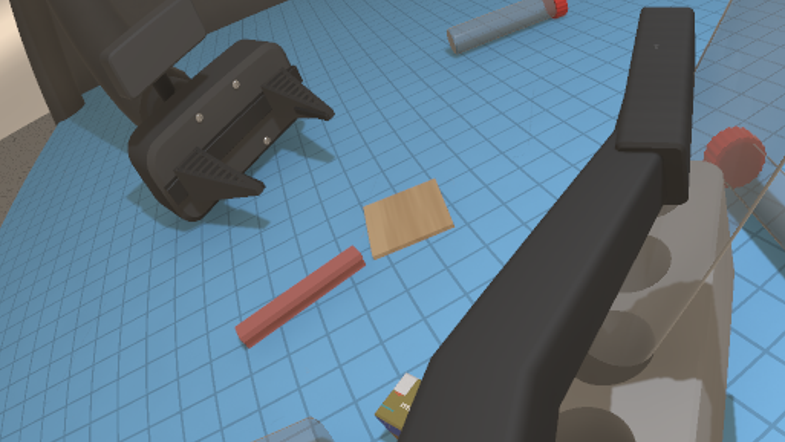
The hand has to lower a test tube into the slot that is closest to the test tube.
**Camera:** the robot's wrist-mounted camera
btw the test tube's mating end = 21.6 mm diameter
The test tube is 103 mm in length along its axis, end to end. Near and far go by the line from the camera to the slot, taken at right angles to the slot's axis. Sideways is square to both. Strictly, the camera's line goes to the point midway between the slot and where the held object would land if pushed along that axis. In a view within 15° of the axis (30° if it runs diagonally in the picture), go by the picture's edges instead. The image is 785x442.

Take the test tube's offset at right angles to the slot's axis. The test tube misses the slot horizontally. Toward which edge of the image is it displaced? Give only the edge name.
right
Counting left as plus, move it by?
2.6 mm
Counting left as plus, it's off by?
-2.6 mm
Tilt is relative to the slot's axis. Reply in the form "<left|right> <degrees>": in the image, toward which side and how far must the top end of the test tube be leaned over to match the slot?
left 29
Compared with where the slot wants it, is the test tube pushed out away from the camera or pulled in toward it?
Pulled in
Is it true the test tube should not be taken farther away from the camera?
No
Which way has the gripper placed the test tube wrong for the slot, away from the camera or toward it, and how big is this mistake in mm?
Toward the camera, 3.9 mm.
